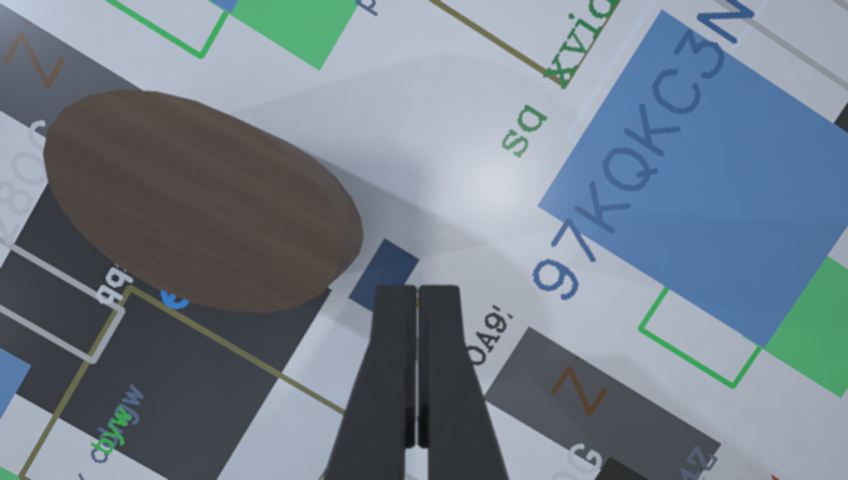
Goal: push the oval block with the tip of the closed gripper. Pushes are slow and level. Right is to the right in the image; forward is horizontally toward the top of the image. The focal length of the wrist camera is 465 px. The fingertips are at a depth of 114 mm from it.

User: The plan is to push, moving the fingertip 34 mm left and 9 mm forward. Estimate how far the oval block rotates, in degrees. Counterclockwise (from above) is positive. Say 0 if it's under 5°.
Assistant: -9

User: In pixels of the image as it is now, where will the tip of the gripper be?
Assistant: [279, 268]

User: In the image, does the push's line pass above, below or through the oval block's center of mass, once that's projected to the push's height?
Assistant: Below it

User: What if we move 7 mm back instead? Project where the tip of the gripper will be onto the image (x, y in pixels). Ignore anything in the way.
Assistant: [417, 336]

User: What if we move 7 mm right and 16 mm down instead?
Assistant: [442, 294]

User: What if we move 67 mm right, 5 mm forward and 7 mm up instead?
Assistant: [705, 292]

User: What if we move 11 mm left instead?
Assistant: [371, 306]

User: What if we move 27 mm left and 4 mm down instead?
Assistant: [309, 303]
